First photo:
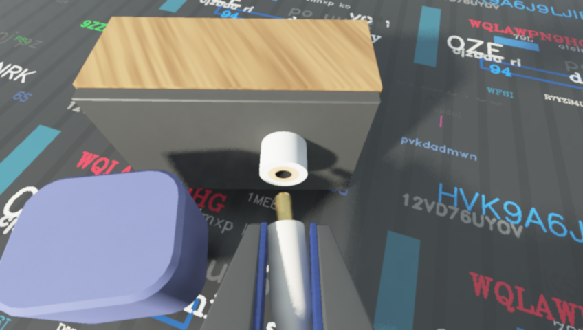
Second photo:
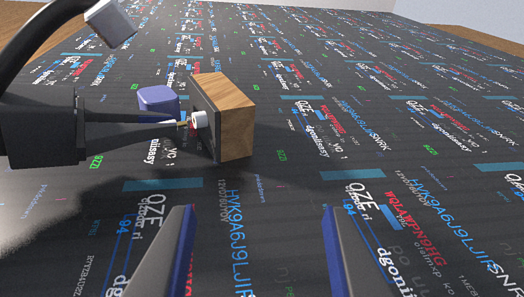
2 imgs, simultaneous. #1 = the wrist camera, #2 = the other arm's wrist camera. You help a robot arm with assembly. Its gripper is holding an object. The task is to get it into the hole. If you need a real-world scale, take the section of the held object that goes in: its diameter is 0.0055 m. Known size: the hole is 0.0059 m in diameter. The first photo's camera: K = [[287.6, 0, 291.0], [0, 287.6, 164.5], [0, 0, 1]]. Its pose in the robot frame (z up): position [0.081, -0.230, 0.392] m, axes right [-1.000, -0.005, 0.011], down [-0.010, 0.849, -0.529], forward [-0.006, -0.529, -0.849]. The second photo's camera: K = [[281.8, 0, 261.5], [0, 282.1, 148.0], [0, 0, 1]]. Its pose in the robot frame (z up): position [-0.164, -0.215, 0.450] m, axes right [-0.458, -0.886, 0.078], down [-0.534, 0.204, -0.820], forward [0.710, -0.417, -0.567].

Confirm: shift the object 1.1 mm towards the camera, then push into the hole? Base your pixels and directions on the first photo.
Not yet. Tilt the object's rear end 5.3 deg left, pivoting on its leading end. Then make that move, and guide it straight in.
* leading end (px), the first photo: (282, 195)
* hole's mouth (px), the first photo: (283, 174)
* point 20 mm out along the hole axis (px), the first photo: (282, 231)
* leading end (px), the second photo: (186, 122)
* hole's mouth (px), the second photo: (193, 120)
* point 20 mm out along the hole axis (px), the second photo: (173, 124)
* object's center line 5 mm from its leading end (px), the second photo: (181, 123)
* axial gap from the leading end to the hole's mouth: 7.3 mm
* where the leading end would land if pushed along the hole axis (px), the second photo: (194, 121)
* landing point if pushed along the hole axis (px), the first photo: (283, 176)
